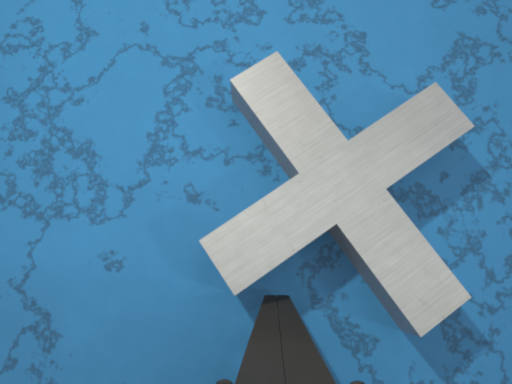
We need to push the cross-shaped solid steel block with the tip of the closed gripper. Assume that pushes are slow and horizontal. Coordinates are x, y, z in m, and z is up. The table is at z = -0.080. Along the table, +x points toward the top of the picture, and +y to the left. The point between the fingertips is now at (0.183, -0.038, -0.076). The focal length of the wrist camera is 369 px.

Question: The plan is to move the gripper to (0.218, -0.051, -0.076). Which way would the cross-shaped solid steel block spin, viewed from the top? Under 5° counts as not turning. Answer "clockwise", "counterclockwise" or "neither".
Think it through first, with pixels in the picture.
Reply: The push goes from (276, 298) to (304, 215).
In the picture, it goes mostly up.
The center of mass is at (337, 186). Projected to the push's height, it's at (334, 189).
The push's line passes left of the center of mass.
Pushing up, left of the center of mass, turns it clockwise.
Answer: clockwise
